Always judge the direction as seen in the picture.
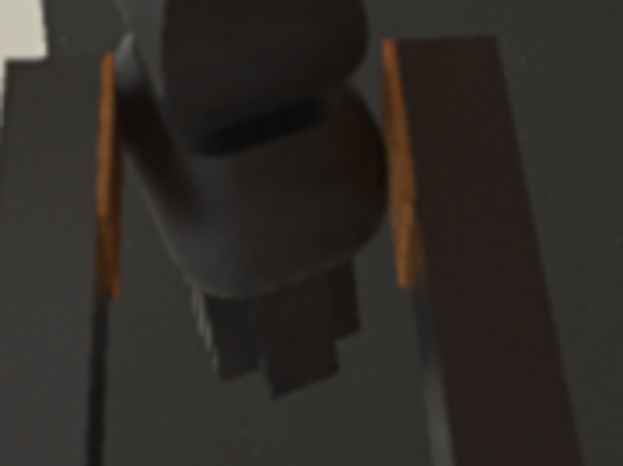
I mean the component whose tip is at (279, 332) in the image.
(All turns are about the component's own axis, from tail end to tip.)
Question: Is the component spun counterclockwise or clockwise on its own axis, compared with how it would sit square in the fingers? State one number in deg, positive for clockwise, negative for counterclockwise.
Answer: -19

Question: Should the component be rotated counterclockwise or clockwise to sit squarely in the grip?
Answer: Clockwise
